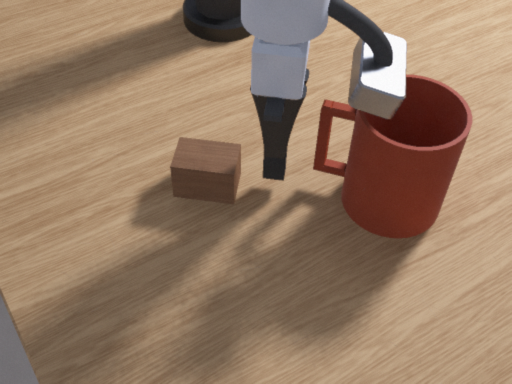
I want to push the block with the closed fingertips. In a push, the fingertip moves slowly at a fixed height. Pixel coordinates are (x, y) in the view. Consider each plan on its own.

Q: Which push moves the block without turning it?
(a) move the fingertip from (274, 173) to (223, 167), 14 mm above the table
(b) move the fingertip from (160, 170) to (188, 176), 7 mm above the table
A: (b)

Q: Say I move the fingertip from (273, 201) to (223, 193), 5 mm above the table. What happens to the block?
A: It slides, and turns clockwise by about 10° (seen from above).

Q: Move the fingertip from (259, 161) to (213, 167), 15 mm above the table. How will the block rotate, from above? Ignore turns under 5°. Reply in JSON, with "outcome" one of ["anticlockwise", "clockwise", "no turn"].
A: {"outcome": "anticlockwise"}

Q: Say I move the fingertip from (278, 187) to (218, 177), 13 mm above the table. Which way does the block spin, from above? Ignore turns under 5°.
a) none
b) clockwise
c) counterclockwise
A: a

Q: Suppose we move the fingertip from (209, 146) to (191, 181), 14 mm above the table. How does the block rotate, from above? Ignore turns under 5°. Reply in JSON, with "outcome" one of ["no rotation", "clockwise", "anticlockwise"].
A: {"outcome": "anticlockwise"}

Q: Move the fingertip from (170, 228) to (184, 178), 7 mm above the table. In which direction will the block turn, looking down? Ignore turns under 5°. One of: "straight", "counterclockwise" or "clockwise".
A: clockwise
